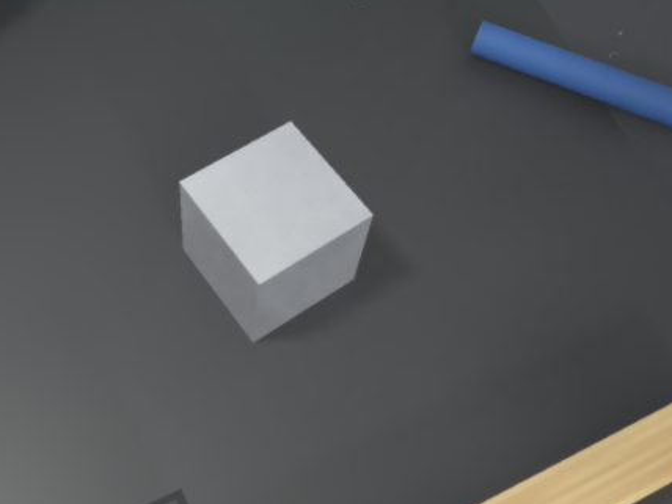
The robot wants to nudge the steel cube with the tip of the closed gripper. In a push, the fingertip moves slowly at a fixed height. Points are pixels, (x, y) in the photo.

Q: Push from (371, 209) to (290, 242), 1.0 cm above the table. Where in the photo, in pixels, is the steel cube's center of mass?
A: (271, 233)

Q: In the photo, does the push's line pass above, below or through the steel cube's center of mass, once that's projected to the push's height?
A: Through it

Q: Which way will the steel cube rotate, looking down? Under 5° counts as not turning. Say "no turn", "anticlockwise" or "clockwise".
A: no turn
